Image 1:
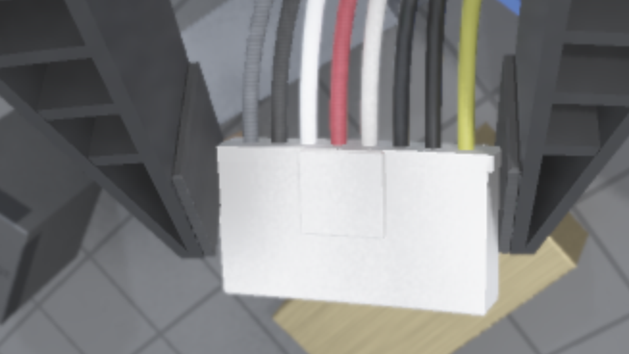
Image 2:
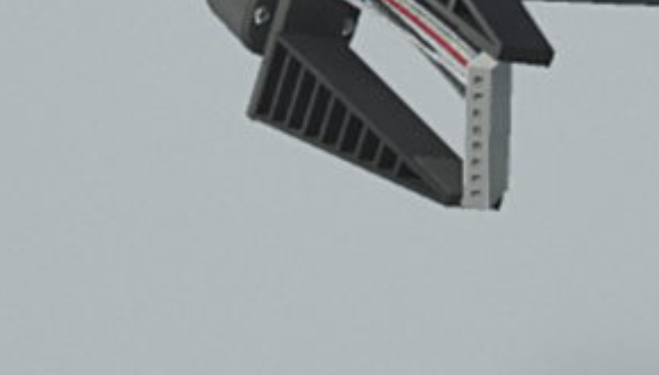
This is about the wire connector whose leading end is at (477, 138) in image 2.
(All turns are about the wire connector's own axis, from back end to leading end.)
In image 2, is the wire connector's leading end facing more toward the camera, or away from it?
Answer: Toward

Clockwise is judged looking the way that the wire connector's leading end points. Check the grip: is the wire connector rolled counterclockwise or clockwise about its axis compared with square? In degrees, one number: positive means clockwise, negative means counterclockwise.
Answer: 17

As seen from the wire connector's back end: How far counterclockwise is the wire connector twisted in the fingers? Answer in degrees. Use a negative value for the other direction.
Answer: -17
